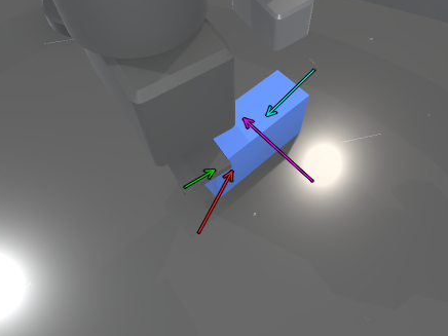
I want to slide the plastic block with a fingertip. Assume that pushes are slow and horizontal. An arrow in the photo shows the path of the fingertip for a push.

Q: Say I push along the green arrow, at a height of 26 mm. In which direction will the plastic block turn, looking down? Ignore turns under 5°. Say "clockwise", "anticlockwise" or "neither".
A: neither
